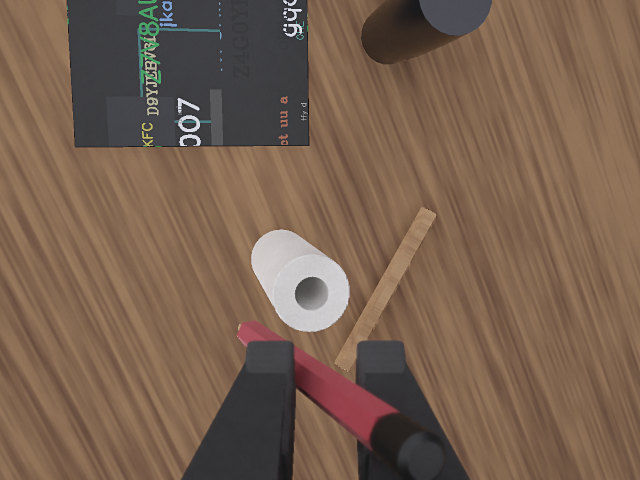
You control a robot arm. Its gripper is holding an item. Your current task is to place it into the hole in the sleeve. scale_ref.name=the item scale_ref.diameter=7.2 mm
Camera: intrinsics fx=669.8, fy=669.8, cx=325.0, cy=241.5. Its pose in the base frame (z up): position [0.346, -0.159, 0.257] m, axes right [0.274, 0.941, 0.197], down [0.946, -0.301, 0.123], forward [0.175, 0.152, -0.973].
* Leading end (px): (239, 325)
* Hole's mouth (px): (311, 293)
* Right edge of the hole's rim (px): (328, 293)
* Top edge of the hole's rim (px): (311, 276)
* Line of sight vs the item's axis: 16 deg
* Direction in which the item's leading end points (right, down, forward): [-0.35, -0.05, 0.94]
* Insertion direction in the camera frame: [-0.20, -0.12, 0.97]
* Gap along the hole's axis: 3 mm
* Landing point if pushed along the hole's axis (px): (238, 322)
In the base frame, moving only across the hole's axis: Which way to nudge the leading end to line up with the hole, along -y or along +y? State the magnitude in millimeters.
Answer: 23 mm +y
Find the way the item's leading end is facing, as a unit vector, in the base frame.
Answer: [0.02, -0.17, -0.99]
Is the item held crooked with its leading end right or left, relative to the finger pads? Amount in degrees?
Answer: 20 deg left
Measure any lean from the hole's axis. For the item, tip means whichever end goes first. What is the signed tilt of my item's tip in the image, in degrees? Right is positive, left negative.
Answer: -9°
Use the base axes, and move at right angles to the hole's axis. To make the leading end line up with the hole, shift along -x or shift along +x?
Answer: -x
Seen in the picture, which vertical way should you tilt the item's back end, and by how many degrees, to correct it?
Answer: Down, 4°
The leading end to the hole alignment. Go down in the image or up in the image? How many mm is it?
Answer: 8 mm up
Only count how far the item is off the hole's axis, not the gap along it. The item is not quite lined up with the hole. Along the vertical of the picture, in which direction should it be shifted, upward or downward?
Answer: Upward
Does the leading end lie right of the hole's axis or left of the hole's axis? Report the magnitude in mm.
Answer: 21 mm left
